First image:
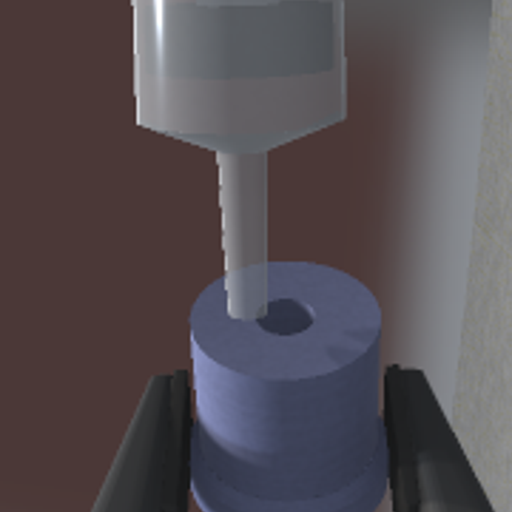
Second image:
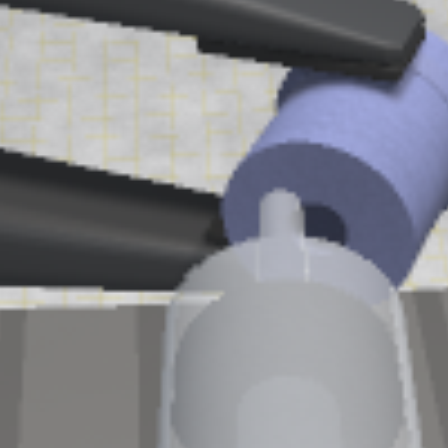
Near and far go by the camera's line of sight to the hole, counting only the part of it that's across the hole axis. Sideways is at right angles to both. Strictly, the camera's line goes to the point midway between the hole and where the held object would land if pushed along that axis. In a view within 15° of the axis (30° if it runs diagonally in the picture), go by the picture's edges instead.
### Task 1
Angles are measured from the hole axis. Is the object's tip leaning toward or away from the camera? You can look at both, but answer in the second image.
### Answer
It's leaning away from the camera.
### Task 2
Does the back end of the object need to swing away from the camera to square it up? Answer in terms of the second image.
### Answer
Yes
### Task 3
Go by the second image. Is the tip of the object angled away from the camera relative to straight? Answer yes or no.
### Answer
yes
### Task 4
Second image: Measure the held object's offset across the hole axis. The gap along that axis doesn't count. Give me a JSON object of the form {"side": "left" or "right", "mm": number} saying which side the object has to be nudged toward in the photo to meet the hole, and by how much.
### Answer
{"side": "right", "mm": 3.9}
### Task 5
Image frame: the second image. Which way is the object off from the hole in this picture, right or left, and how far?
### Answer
Left, 3.9 mm
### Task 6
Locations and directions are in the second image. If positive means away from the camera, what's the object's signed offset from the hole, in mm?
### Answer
-2.0 mm
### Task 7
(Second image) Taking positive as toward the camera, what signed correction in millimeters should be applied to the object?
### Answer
-2.0 mm
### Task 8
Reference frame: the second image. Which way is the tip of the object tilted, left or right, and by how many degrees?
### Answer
Left, 19 degrees
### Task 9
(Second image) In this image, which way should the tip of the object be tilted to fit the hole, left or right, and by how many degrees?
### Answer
Right, 19 degrees
